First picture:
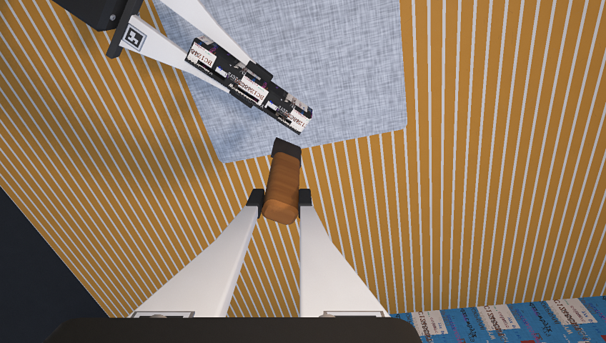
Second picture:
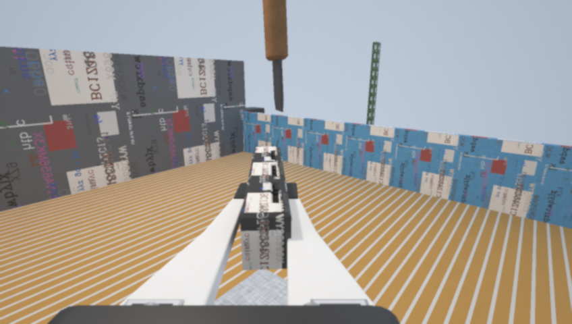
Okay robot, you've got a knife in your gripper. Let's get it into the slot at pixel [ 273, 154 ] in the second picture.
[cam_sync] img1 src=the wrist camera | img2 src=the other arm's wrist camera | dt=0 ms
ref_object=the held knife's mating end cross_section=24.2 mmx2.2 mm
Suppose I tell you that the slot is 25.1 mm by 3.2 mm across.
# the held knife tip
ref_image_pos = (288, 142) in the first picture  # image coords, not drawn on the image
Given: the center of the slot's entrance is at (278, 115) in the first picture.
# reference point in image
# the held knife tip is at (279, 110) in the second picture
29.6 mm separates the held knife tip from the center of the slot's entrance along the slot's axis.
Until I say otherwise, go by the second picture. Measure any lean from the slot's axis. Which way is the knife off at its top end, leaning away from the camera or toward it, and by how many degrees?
Away from the camera, 2°
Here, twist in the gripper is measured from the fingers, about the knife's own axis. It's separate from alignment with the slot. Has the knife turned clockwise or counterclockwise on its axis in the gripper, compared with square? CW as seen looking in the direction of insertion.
Clockwise
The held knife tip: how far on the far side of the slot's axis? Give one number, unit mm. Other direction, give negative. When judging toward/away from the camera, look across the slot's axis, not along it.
17.1
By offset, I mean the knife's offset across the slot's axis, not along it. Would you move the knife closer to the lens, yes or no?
Yes
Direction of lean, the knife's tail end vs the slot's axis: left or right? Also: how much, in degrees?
Left, 2 deg
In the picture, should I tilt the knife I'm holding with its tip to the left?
Yes
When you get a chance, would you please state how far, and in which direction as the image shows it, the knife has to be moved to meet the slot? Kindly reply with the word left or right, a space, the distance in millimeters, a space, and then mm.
left 4.6 mm
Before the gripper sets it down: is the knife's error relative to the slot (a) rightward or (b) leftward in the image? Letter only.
a
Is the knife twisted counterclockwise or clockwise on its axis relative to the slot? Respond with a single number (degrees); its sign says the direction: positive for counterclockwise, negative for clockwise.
10
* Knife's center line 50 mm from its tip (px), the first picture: (284, 170)
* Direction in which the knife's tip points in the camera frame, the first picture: [0.01, -0.49, 0.87]
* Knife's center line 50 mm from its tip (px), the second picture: (275, 39)
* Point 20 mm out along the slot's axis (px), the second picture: (272, 127)
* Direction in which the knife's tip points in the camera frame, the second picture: [0.04, 0.97, 0.26]
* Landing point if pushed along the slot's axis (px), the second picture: (279, 149)
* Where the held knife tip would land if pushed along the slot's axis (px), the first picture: (291, 129)
